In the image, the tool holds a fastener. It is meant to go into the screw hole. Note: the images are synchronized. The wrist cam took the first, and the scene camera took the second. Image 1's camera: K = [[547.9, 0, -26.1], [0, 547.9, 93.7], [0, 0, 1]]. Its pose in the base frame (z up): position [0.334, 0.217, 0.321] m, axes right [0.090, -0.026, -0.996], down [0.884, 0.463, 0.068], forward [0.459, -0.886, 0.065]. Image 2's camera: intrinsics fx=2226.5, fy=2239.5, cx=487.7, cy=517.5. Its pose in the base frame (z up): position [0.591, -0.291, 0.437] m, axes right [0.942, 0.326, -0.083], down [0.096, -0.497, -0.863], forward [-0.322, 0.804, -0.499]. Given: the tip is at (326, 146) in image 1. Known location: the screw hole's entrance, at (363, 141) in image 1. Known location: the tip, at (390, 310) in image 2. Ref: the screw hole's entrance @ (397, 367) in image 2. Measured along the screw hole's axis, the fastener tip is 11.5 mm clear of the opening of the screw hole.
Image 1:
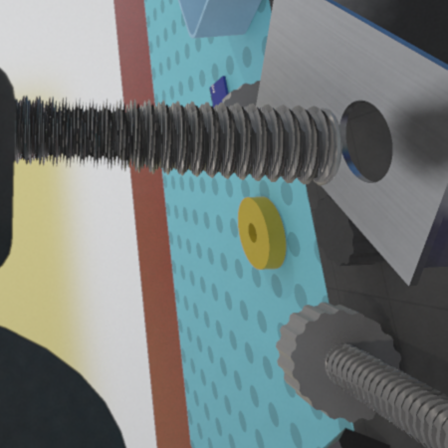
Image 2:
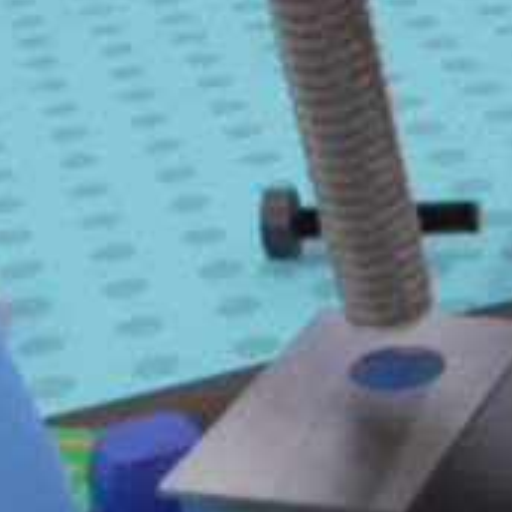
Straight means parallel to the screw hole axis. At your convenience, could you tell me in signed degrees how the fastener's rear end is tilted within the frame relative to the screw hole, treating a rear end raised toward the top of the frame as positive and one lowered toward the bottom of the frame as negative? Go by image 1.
+7.2°
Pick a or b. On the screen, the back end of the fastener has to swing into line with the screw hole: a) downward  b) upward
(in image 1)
a
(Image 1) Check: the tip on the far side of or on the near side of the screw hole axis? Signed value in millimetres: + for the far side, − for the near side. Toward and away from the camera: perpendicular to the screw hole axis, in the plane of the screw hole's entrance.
-4
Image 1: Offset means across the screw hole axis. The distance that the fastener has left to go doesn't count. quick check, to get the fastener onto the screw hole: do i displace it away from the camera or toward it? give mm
away from the camera, 4 mm
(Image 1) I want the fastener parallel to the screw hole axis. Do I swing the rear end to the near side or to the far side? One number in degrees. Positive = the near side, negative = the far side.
7.4
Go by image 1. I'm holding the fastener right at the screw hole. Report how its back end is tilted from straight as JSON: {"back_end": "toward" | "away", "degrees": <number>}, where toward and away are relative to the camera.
{"back_end": "away", "degrees": 7.4}
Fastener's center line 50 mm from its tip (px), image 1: (119, 134)
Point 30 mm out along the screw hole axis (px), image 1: (243, 148)
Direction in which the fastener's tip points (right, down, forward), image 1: [0.98, 0.04, -0.21]
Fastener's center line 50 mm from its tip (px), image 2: (340, 98)
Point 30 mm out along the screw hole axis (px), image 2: (381, 235)
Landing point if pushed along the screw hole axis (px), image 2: (395, 359)
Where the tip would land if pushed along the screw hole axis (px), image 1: (373, 143)
